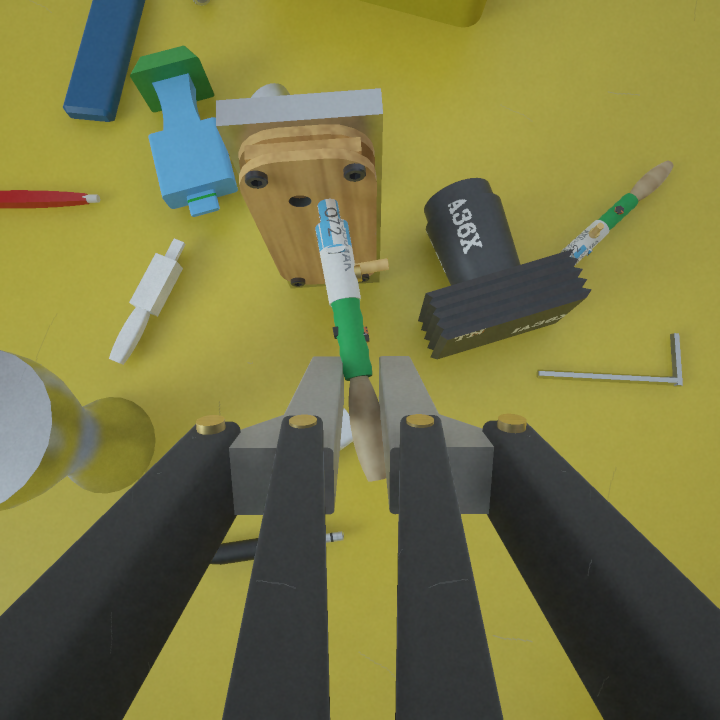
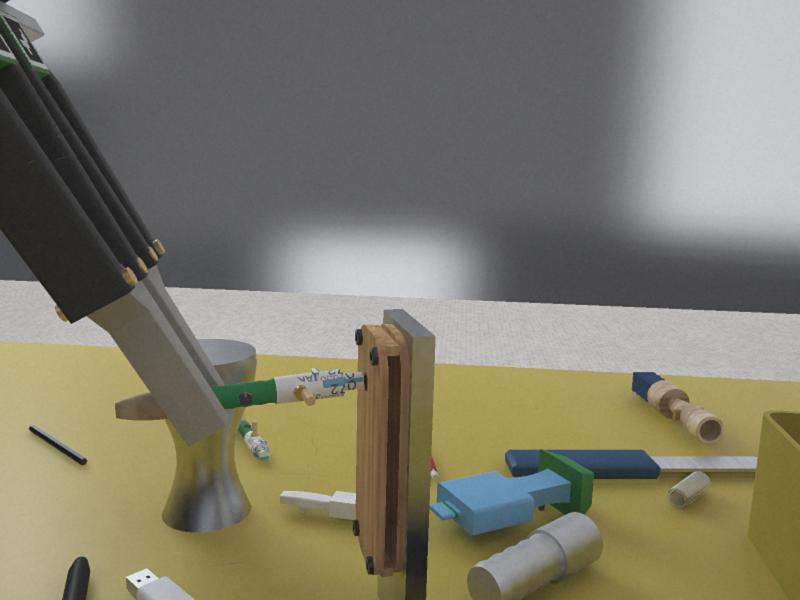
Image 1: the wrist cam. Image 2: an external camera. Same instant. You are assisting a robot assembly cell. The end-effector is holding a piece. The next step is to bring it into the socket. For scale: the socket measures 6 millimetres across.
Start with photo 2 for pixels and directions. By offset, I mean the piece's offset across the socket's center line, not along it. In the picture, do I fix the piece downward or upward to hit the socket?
Fix it downward in the picture.

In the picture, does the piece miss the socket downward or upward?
It misses upward in the picture.

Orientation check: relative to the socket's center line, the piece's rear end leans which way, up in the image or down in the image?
Down

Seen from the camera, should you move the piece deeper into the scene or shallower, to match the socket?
Deeper

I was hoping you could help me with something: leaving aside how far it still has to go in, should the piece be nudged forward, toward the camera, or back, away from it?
back

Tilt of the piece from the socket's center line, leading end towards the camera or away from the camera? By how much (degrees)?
5 deg away
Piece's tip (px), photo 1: (327, 203)
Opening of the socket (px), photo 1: (300, 201)
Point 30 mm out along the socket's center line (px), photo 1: (304, 307)
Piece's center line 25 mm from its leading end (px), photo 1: (343, 293)
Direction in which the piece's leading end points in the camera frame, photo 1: [-0.18, -0.97, 0.17]
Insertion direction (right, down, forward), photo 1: [-0.07, -0.98, 0.21]
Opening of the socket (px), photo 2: (365, 381)
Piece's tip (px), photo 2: (361, 380)
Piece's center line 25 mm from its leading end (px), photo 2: (282, 389)
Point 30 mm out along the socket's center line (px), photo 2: (272, 386)
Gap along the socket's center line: 3.0 mm
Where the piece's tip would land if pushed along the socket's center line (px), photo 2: (370, 379)
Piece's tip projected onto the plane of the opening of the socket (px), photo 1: (327, 193)
